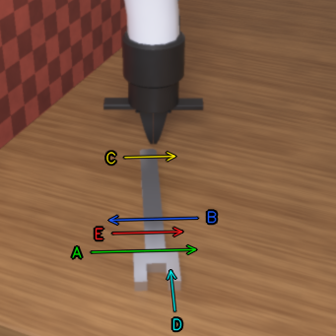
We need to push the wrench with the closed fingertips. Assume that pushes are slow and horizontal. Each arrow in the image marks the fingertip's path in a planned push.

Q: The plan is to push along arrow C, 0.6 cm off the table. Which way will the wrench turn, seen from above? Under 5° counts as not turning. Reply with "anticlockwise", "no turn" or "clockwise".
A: clockwise
